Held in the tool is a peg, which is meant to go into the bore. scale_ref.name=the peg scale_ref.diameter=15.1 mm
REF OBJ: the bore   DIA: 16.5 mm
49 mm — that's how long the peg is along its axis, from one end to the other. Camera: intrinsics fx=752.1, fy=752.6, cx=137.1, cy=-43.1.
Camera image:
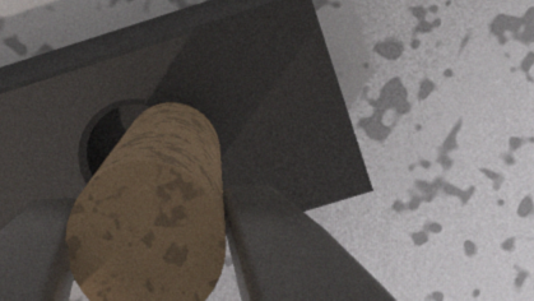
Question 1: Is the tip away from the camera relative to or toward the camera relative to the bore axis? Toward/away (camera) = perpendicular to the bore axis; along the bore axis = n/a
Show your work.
Tip at [172, 151], bore at [135, 155]
Gap along the axis ≈ 5.3 mm
Pushed straight in, it lands at [172, 141]
Its miss has a component of 18.8 px toward the camera
Scale that way ≈ 5.99 px/mm
Offset = 18.8 / 5.99 = 3.1 mm
Final answer: Toward
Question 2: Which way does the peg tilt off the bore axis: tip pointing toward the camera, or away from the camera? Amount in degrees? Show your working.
If it were straight, the peg would be seen about 17° from end-on
It's seen about 10° from end-on
Its rear end leans 17 - 10 = 7° toward the camera, so its tip points away from the camera
Final answer: 7° away
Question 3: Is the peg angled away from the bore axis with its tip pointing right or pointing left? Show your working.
Tip at [172, 151]
30 mm back along its center line: [158, 195]
If it were straight, that would be at [170, 226]
The difference has a component of 14.5 px left
At about 8.5 px/mm, that's 14.5 / 8.5 = 1.7 mm
Its rear end leans asin(1.7 / 30) = 3° that way, so its tip points right
Final answer: Right
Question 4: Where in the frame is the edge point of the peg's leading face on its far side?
[166, 199]
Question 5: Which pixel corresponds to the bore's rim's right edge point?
[184, 161]
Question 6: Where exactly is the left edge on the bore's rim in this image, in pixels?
[85, 149]
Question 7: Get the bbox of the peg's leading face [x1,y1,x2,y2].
[124, 102, 220, 199]
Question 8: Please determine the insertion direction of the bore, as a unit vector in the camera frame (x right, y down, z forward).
[0.05, -0.04, 1.00]
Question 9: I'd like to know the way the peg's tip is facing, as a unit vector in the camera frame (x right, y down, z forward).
[0.10, 0.08, 0.99]
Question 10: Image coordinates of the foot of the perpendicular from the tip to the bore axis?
[133, 165]
